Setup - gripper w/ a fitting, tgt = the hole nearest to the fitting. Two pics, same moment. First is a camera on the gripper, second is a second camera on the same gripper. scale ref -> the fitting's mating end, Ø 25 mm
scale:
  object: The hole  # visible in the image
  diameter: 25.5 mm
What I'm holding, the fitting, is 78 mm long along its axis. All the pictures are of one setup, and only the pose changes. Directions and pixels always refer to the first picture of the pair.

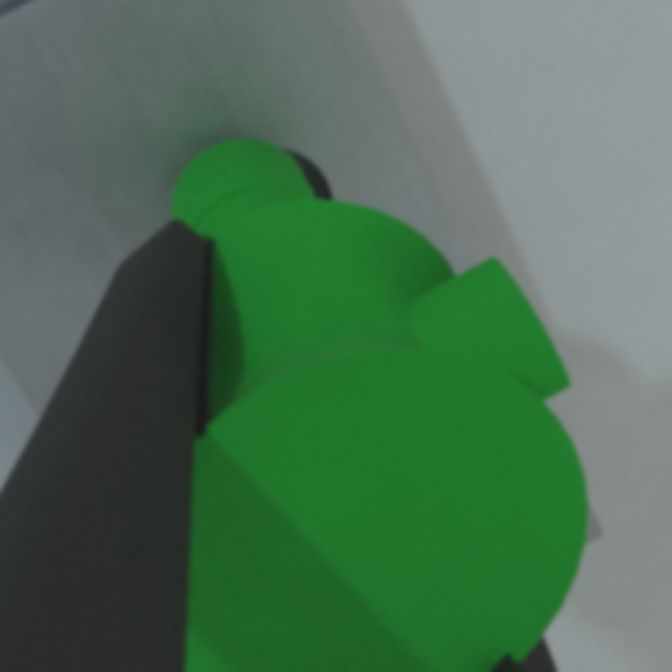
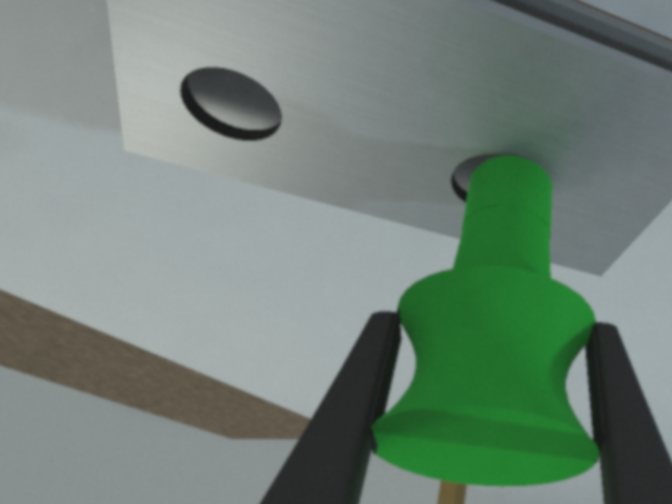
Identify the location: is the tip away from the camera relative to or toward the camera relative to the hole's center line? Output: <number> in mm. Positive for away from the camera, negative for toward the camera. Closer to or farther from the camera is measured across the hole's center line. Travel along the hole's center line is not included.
-4.4
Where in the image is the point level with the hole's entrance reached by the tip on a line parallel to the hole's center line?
(238, 198)

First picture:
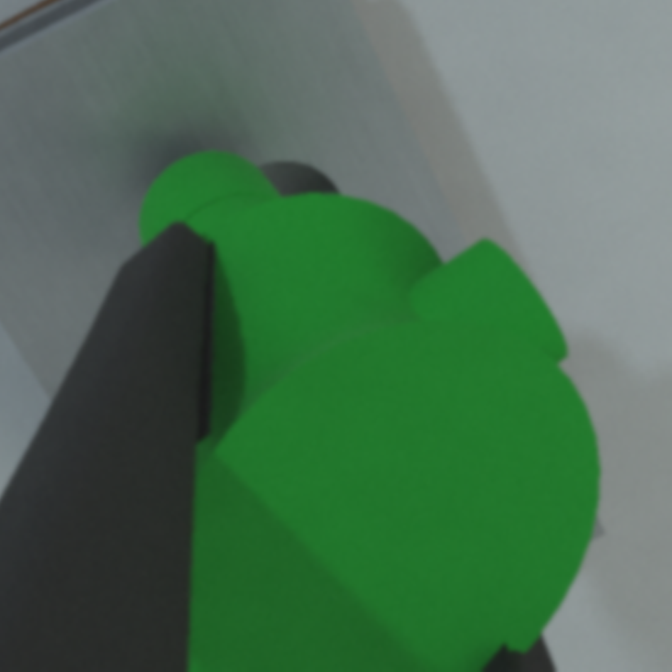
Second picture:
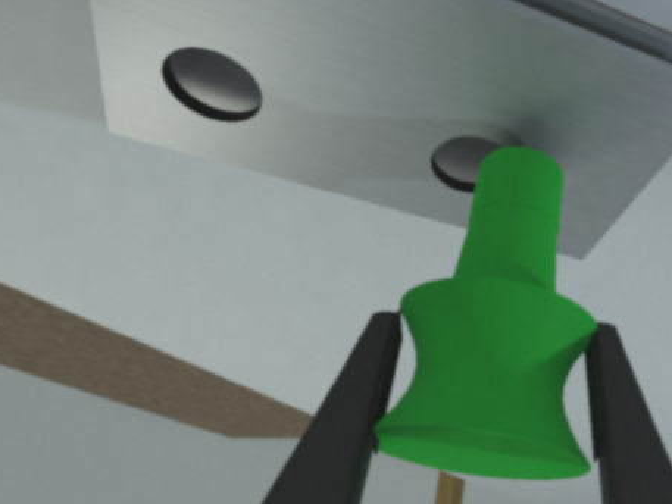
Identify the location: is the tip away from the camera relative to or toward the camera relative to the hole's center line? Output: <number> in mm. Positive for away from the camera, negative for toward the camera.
-10.5
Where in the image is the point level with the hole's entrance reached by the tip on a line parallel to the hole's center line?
(201, 196)
